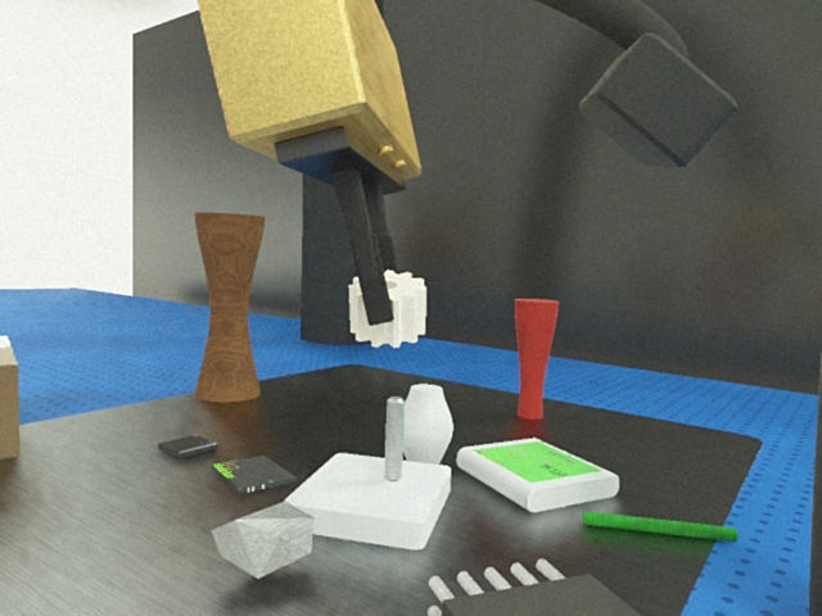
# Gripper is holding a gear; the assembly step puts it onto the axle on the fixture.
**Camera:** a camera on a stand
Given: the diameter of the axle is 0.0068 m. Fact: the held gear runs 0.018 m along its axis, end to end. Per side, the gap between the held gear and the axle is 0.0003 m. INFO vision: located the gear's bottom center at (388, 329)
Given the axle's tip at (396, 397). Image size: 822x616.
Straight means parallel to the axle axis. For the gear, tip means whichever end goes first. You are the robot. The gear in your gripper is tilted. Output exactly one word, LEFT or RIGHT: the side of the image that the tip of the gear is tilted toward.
RIGHT
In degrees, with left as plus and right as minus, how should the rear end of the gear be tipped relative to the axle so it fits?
-2°
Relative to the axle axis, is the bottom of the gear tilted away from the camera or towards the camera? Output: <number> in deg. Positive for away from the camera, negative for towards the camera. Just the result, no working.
21
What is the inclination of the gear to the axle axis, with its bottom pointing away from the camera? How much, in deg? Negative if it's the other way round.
21
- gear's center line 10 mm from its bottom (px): (387, 305)
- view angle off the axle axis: 76 deg
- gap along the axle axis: 0.026 m
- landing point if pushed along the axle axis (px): (385, 396)
